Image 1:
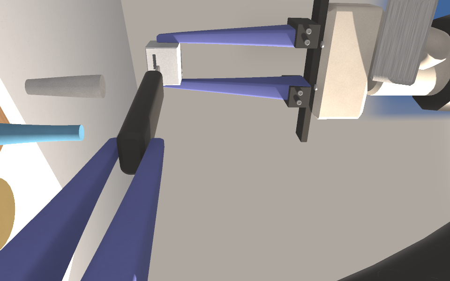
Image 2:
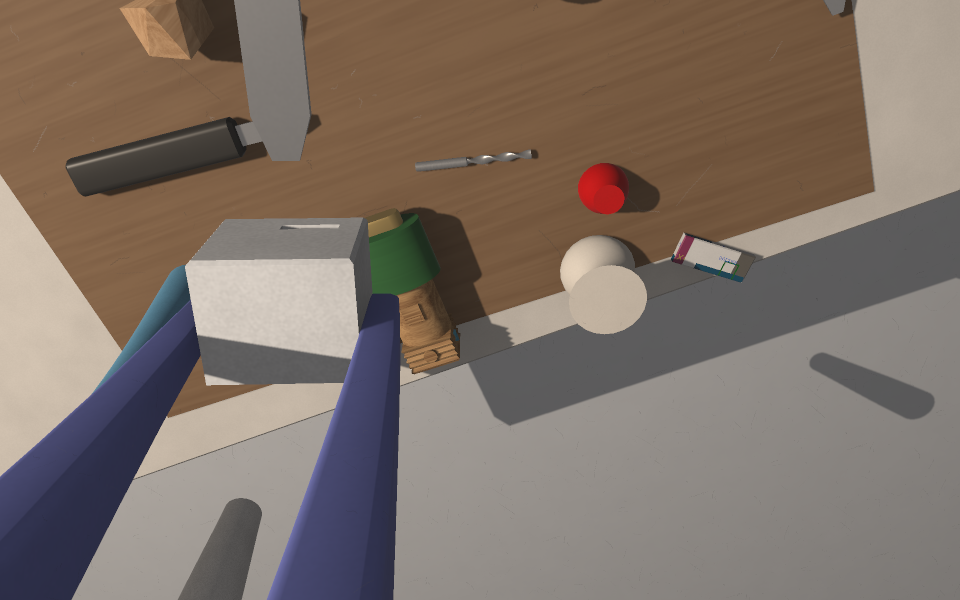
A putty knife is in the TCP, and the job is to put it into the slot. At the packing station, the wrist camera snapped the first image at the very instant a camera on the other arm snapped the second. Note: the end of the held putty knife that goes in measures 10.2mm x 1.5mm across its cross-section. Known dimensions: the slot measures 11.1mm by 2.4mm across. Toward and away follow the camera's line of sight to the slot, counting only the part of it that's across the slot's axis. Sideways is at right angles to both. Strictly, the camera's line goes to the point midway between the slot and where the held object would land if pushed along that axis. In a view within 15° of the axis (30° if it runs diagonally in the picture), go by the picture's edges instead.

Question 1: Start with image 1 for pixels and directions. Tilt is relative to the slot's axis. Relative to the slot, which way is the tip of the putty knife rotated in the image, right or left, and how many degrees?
Left, 2 degrees
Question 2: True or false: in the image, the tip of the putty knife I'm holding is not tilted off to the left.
False
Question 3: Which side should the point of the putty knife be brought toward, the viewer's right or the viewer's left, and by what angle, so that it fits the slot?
The viewer's right, 2°
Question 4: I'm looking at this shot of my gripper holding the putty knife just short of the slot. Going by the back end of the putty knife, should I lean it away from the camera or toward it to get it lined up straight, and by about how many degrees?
Away from the camera, 2°
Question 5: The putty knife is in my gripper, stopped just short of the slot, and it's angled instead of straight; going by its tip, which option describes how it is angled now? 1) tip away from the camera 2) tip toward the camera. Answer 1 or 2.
1
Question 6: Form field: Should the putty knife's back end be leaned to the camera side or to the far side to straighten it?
The back end should be leaned 2° to the far side.
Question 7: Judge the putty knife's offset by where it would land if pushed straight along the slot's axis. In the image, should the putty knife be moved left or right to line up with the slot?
Left
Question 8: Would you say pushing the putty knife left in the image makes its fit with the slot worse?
No
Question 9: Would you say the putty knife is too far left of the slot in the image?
No
